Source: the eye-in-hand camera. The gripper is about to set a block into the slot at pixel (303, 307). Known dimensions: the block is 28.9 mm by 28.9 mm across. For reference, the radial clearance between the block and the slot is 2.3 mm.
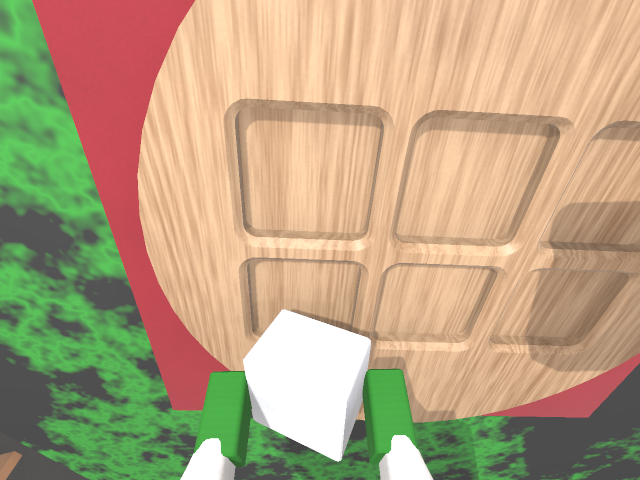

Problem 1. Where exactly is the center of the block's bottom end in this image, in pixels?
[323, 354]
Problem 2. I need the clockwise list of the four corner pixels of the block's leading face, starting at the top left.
[282, 308], [370, 338], [362, 398], [286, 367]
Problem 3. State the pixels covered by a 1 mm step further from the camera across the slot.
2.3
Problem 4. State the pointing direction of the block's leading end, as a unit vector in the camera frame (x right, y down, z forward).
[0.41, -0.48, 0.78]
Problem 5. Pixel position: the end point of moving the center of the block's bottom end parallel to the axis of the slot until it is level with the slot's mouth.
[323, 338]
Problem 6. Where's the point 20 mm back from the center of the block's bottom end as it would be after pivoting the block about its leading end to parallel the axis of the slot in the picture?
[325, 418]
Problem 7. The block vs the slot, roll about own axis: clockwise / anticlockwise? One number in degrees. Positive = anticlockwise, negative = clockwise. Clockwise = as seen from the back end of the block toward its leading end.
+3
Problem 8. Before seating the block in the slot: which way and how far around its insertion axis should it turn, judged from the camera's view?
clockwise 3°
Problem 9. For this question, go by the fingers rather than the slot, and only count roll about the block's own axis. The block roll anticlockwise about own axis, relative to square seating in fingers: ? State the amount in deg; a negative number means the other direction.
0
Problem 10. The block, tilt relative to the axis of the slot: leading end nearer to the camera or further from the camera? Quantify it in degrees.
Further, 1°
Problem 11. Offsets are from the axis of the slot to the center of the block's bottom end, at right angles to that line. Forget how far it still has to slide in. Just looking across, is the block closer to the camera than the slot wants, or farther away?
farther away
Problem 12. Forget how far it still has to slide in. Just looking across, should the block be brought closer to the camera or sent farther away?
closer
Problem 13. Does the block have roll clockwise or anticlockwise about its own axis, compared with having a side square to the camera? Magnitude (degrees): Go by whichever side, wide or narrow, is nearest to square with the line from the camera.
Anticlockwise, 17°
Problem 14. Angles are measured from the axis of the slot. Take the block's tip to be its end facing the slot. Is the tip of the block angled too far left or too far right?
Too far right
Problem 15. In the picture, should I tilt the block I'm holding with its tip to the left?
Yes
